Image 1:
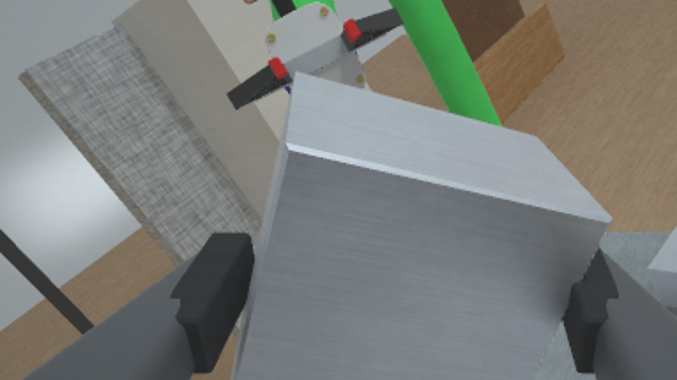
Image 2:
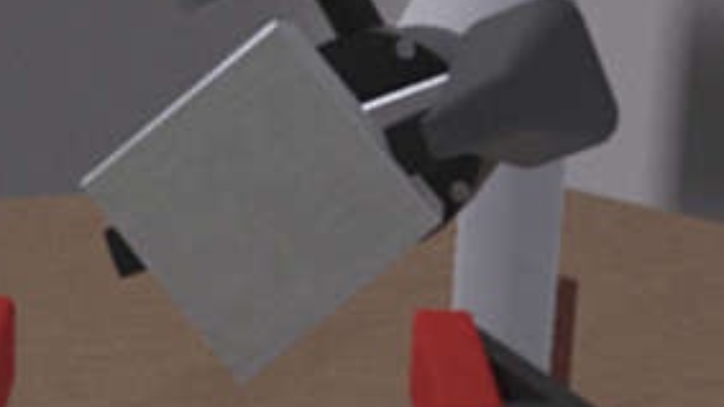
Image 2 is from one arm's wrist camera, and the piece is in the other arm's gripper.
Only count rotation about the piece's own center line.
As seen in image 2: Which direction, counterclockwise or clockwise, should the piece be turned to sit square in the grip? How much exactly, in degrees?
19 deg clockwise
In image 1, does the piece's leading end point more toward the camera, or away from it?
Away
